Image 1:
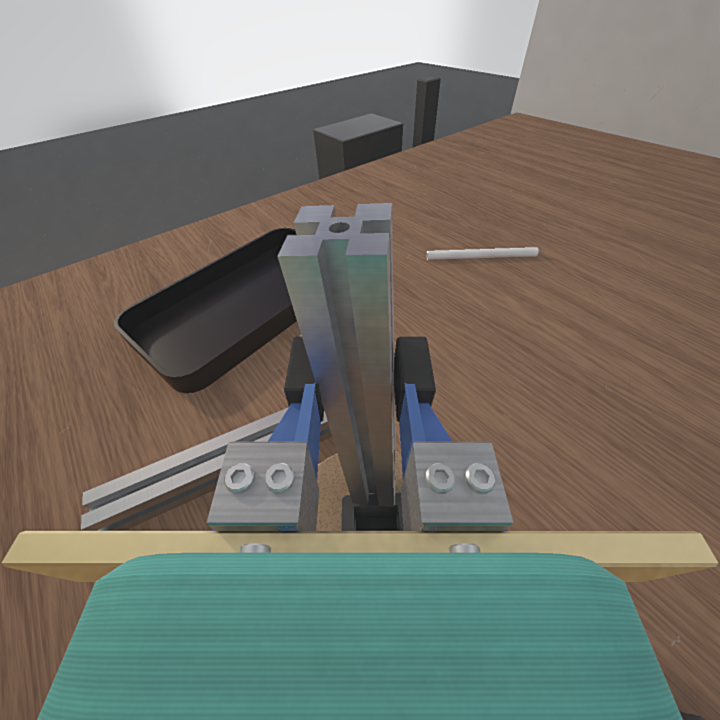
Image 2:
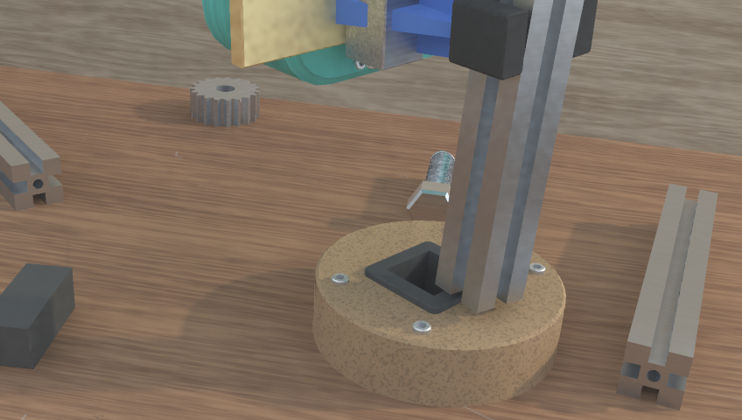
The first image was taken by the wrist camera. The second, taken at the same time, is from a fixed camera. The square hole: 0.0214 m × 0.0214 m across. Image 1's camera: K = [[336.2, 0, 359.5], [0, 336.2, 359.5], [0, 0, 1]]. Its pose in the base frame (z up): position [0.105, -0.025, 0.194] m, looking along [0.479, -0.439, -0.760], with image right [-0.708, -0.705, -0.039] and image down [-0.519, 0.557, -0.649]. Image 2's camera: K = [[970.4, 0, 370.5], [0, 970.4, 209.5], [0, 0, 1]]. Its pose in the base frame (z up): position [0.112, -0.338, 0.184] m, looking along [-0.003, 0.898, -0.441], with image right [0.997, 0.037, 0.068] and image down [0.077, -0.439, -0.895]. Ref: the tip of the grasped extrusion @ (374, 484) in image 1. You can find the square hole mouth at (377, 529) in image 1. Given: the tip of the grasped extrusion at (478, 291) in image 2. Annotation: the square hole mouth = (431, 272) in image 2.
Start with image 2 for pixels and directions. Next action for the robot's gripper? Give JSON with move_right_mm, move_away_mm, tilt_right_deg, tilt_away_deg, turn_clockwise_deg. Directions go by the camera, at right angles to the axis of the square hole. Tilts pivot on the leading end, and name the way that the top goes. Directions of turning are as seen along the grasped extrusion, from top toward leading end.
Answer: {"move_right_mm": -16.0, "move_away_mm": 12.4, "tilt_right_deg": -2, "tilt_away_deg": -2, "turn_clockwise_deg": -8}

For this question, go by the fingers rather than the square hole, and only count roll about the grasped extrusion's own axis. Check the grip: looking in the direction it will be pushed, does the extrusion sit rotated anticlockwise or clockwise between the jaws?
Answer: It sits rotated clockwise between the jaws.

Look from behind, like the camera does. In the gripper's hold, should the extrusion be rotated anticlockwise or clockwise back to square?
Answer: It should be rotated anticlockwise by 6 degrees.

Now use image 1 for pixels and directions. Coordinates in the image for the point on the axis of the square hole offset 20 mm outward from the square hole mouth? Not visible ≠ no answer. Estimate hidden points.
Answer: (377, 517)

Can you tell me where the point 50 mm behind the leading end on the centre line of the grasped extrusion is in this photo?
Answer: (368, 435)

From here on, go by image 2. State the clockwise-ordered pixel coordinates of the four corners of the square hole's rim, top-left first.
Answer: (386, 269), (429, 250), (476, 275), (433, 295)

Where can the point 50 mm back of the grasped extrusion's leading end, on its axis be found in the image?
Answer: (505, 146)

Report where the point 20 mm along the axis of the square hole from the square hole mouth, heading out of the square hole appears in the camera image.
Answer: (437, 218)

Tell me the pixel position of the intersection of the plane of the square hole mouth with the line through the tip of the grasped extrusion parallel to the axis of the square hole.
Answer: (477, 297)

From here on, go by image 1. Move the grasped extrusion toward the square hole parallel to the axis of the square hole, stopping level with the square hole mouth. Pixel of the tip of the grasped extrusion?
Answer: (374, 486)

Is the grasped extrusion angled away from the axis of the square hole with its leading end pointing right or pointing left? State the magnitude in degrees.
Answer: right, 3°

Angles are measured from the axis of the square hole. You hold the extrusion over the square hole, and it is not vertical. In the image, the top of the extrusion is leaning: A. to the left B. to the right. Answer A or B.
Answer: A
